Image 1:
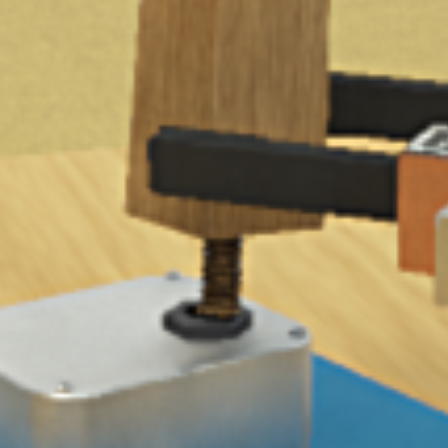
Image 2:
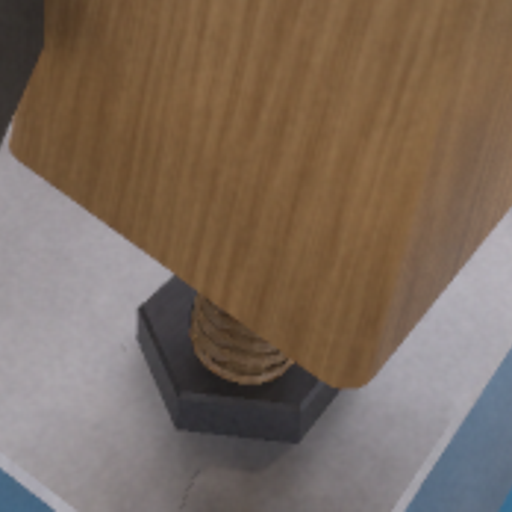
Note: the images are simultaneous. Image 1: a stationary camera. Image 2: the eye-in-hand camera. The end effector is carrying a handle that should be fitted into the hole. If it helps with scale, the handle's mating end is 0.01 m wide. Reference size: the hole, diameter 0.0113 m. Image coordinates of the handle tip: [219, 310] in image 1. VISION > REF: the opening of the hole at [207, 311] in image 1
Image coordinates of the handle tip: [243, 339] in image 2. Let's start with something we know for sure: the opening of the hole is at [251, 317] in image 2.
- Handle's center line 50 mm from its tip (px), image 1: [230, 87]
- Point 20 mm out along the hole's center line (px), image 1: [207, 225]
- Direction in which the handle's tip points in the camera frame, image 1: [-0.03, 0.96, 0.30]
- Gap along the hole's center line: 0.7 mm
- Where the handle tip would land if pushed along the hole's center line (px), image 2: [242, 345]
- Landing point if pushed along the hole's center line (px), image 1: [219, 313]
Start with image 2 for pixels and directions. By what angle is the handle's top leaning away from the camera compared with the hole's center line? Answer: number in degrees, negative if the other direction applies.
-0.3
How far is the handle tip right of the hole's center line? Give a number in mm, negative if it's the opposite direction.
-0.6
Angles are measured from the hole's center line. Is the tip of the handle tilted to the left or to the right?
The tip is tilted to the left.
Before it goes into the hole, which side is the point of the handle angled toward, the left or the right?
It's angled toward the left.
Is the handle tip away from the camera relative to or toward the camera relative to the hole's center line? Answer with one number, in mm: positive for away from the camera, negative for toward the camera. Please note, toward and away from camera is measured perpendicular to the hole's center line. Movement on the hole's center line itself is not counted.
-3.1
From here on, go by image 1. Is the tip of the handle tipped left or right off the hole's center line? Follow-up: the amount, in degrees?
Left, 3.0 degrees
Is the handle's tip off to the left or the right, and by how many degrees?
The left, 3.0°
